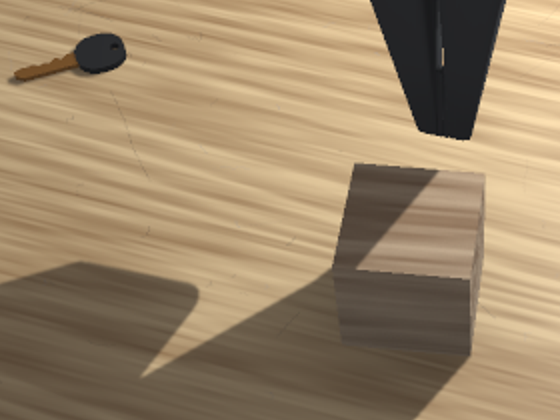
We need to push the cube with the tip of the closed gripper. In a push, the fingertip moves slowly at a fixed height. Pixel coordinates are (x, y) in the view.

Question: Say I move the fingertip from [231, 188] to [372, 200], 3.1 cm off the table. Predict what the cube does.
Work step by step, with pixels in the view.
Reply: In the view, it goes mostly right.
The center of mass is at [412, 259]. Projected to the push's height, it's at [411, 244].
The push's line passes above the center of mass.
Pushing right, above the center of mass, turns it clockwise.
Answer: It slides, and turns clockwise by about 20° (seen from above).
